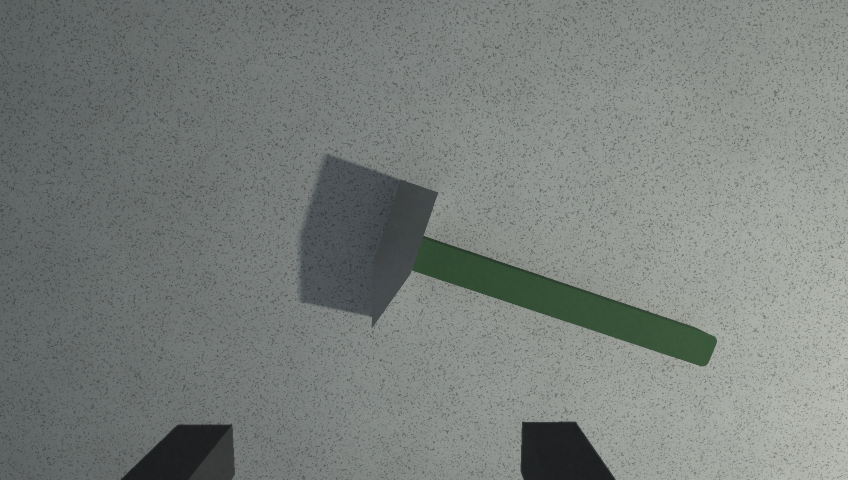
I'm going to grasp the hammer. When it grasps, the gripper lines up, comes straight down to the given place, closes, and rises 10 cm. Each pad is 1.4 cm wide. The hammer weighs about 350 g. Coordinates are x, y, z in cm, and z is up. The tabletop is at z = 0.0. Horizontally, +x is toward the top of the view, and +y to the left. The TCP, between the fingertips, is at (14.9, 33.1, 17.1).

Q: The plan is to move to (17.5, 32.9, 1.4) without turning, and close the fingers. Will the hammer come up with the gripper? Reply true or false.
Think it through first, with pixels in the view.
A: Open fingertips: (345, 255) and (463, 255)
Their height above the table: 1.4 cm
Way in: a finger hits the hammer at (484, 259).
Answer: false

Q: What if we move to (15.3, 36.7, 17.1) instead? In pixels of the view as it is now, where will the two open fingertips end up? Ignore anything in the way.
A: (94, 432) and (382, 429)

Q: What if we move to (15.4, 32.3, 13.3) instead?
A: (305, 365) and (516, 364)
